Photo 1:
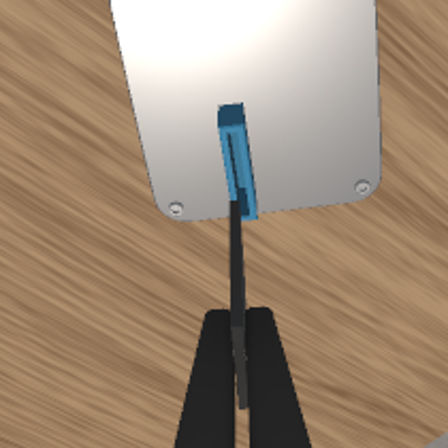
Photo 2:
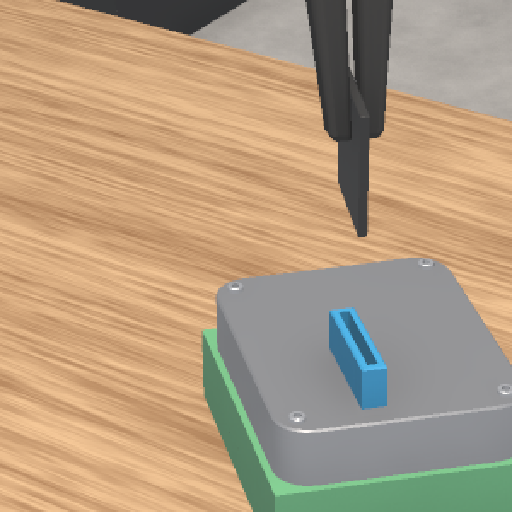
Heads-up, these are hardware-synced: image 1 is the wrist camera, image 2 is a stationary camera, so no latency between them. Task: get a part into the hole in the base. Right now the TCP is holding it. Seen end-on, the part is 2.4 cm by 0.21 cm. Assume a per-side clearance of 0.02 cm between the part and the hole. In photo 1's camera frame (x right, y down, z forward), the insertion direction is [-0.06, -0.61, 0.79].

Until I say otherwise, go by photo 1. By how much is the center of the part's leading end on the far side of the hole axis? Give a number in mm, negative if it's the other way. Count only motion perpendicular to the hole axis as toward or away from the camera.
-4.6
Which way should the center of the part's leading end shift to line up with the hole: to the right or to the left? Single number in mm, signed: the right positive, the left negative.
0.8
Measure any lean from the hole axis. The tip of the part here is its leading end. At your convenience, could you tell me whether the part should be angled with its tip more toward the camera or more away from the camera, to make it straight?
Away
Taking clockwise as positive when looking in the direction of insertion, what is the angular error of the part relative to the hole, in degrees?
5°
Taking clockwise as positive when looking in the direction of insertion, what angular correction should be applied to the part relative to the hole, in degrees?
-5°
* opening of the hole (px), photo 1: x=238, y=176
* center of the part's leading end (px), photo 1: x=237, y=244
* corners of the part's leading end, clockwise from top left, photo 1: x=228, y=200, x=239, y=199, x=245, y=285, x=235, y=285
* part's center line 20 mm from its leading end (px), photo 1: x=239, y=319
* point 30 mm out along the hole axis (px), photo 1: x=241, y=256
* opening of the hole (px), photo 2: x=358, y=337
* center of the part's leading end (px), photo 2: x=352, y=209
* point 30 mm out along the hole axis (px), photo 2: x=359, y=225
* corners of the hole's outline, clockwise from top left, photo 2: x=338, y=312, x=349, y=310, x=378, y=363, x=367, y=365
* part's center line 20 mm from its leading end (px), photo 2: x=353, y=135
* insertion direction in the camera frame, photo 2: [0.06, 0.90, 0.44]
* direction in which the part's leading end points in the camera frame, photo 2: [0.07, 0.86, 0.51]
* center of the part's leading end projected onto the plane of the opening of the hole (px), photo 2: x=351, y=327
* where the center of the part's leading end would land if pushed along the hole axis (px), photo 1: x=234, y=160
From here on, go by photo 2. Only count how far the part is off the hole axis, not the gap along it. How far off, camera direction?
4.4 mm too far from the camera.
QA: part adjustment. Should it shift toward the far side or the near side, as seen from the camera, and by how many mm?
Near side, 4.4 mm
